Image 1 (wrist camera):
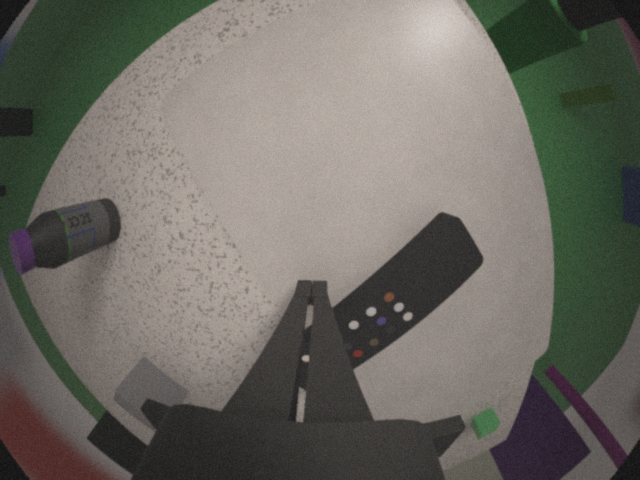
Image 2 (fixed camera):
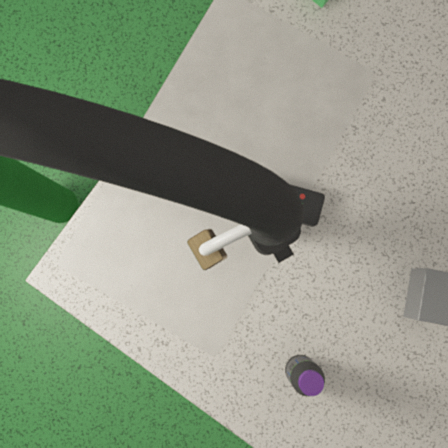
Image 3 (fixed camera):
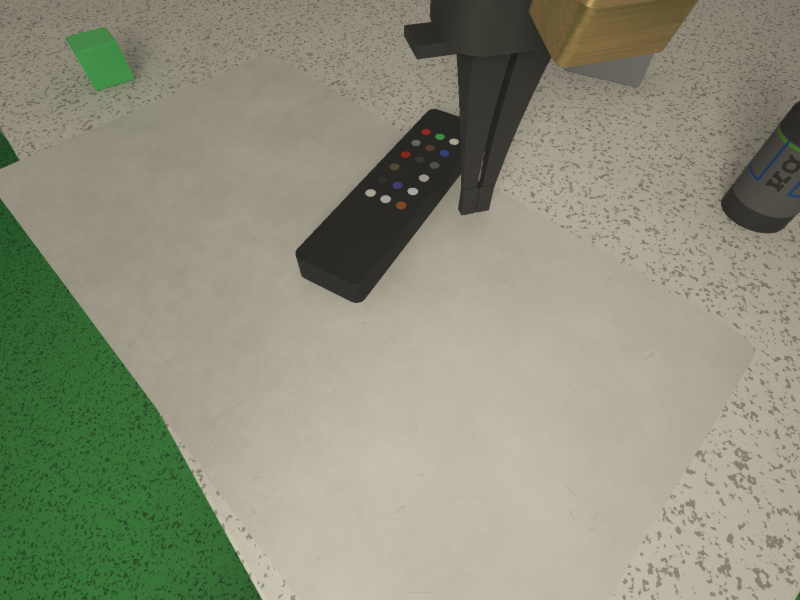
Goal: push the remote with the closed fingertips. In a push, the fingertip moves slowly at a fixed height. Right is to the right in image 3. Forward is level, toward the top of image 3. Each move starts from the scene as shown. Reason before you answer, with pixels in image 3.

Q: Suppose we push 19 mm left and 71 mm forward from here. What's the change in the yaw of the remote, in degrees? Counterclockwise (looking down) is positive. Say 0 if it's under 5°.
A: Center of mass: (400, 192)
Path: (473, 209) to (441, 147)
Looking along the push, its line passes 47 mm right of the center of mass.
Pushing on the right turns it counterclockwise.
Answer: 18

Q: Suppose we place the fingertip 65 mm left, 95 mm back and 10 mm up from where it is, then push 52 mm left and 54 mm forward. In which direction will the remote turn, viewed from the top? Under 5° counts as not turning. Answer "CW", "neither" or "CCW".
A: Center of mass: (400, 192)
Path: (377, 313) to (298, 242)
Looking along the push, its line passes 84 mm left of the center of mass.
Pushing on the left turns it clockwise.
Answer: CW

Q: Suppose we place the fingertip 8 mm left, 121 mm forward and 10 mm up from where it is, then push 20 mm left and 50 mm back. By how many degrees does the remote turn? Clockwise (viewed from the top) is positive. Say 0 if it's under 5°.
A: Center of mass: (400, 192)
Path: (452, 99) to (430, 135)
The line of the push goes through the center of mass.
That leaves almost no lever to turn it.
Answer: 0

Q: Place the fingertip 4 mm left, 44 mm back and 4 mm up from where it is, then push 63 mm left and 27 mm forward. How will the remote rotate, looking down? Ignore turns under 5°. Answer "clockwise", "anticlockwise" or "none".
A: Center of mass: (400, 192)
Path: (474, 253) to (377, 222)
Looking along the push, its line passes 33 mm left of the center of mass.
Pushing on the left turns it clockwise.
Answer: clockwise

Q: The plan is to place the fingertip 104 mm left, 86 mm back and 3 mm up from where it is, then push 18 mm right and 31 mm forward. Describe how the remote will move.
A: Center of mass: (400, 192)
Path: (312, 307) to (346, 267)
Looking along the push, its line passes 4 mm right of the center of mass.
That leaves almost no lever to turn it.
Answer: It slides along with almost no turn.

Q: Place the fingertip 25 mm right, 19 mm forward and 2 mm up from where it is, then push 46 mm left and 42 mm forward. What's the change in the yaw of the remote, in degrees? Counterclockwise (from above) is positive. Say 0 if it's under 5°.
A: Center of mass: (400, 192)
Path: (506, 189) to (439, 151)
Looking along the push, its line passes 57 mm right of the center of mass.
Pushing on the right turns it counterclockwise.
Answer: 18

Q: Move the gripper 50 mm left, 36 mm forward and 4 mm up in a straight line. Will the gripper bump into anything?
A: Path of the gripper's tip: (473, 209) to (402, 171)
Height above the table: 5 mm to 9 mm
After 18 mm, a finger hits the remote at (438, 184).
Answer: Yes

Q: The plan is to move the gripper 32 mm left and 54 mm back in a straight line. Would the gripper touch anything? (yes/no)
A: Path of the gripper's tip: (473, 209) to (430, 268)
Height above the table: 5 mm to 5 mm
Nothing is in the way.
Answer: no
